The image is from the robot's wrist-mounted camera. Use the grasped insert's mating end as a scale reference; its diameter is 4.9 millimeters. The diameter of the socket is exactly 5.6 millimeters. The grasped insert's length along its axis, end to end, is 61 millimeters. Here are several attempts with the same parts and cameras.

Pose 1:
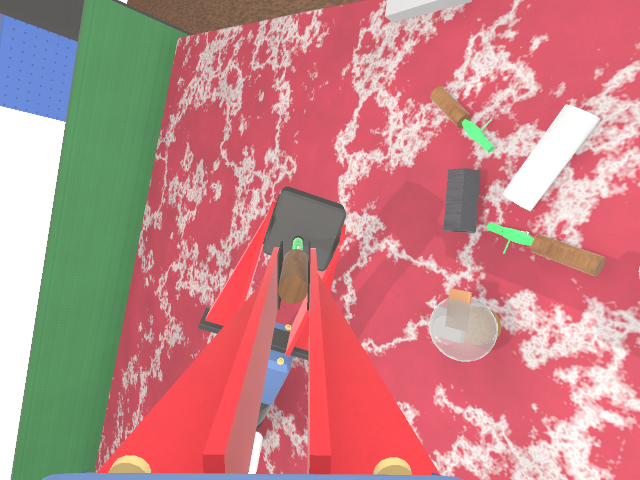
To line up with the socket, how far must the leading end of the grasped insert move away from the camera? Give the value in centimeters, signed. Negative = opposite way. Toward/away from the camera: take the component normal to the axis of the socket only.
0.00
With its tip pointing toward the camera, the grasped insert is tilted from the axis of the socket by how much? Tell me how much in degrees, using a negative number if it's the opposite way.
0

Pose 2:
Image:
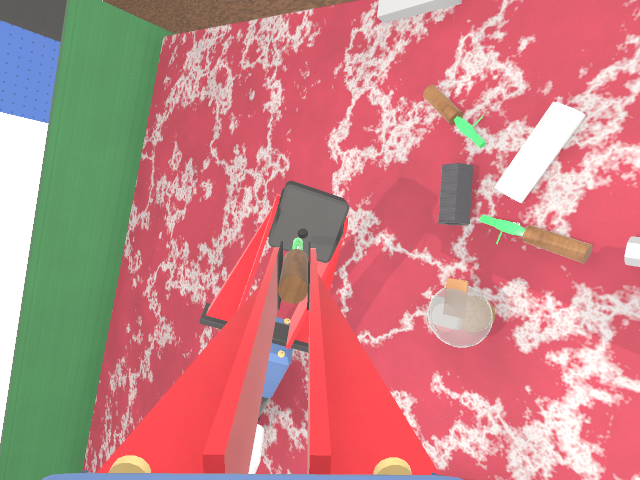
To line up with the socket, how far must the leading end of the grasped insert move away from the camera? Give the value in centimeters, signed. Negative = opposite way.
-0.20

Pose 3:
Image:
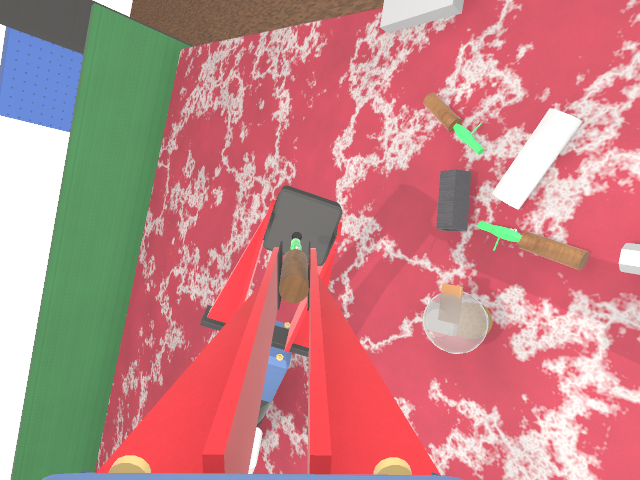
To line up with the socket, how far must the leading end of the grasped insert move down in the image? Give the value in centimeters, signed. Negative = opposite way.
0.01
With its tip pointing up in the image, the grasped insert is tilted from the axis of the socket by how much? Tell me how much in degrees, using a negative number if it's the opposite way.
1
